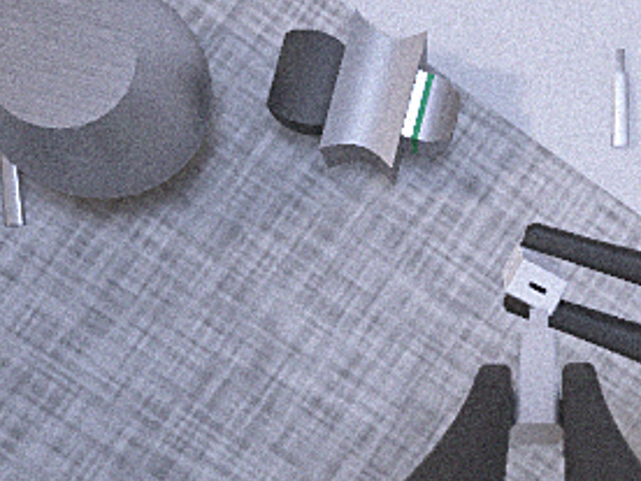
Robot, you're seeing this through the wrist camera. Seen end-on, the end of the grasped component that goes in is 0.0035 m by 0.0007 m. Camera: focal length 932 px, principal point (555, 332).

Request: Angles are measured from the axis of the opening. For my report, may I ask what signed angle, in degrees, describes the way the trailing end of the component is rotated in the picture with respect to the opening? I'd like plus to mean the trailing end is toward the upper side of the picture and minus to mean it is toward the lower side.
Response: -12.2°
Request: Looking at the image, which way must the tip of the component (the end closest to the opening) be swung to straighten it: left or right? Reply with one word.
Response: left
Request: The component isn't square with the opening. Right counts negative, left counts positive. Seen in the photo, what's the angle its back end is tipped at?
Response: 4.5°
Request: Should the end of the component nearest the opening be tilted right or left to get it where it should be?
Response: left
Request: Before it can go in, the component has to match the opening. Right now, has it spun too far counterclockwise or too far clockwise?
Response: counterclockwise
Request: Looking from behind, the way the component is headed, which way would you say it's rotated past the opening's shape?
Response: Counterclockwise.
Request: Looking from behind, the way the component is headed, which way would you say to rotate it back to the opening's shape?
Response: Clockwise.
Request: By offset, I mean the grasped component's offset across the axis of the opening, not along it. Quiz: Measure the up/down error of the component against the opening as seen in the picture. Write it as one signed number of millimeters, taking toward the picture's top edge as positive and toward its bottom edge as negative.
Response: -2 mm
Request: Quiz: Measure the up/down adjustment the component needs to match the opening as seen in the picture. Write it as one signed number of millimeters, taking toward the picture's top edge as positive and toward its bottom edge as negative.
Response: +2 mm
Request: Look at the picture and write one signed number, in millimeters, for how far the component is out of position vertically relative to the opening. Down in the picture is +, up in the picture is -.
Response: +2 mm
